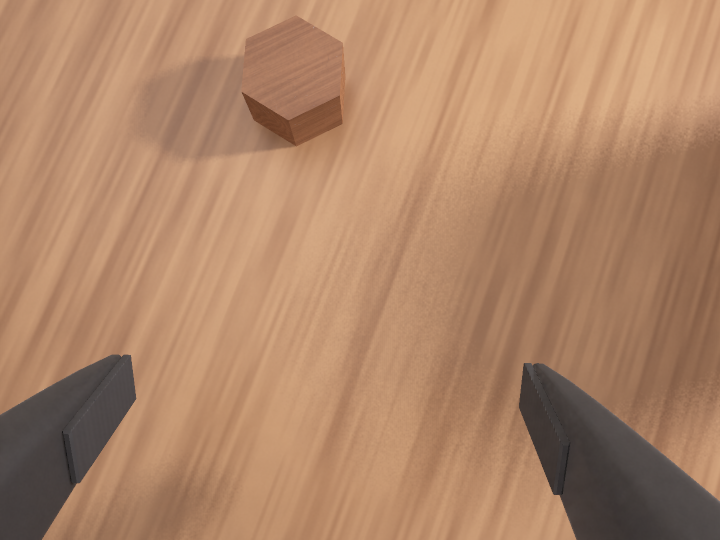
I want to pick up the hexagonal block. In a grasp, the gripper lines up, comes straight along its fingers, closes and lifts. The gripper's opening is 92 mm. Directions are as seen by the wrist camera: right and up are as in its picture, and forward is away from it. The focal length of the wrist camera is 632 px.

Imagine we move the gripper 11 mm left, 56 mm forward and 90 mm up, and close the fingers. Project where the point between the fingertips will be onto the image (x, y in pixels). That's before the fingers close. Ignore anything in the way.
(302, 74)

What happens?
It's held firmly, and lifts cleanly.

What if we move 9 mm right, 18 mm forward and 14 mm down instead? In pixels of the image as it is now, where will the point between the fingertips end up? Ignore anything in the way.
(362, 422)

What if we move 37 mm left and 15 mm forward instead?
(189, 370)

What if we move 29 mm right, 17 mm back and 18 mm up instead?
(459, 308)

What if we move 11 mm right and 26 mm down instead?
(371, 491)

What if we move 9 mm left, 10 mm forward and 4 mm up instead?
(292, 359)

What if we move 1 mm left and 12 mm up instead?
(323, 329)

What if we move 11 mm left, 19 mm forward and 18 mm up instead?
(290, 299)
